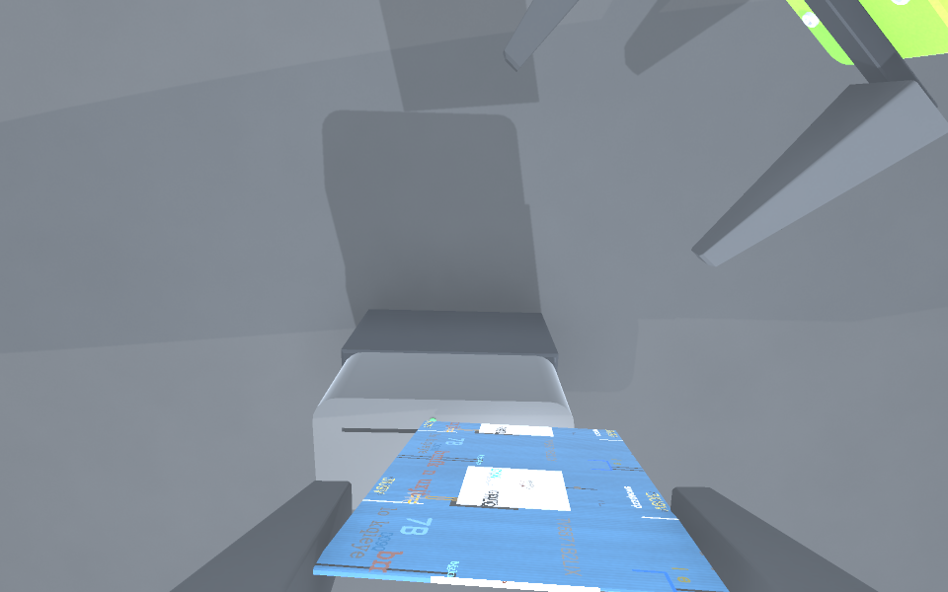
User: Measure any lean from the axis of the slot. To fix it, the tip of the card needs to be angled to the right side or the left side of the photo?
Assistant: It needs to be angled to the left side.
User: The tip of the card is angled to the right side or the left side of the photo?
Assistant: It is angled to the right side.
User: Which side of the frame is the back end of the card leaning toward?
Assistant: Left
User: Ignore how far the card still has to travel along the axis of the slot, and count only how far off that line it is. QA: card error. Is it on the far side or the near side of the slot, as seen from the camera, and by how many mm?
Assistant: Near side, 5.6 mm
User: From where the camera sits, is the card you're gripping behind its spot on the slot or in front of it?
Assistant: In front
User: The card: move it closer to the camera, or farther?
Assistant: Farther
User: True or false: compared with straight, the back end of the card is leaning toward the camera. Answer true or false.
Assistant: true
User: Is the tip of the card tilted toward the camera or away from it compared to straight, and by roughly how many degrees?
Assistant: Away from the camera, 14°
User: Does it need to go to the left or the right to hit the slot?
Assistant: left
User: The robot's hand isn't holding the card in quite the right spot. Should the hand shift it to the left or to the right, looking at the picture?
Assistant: It should shift it to the left.
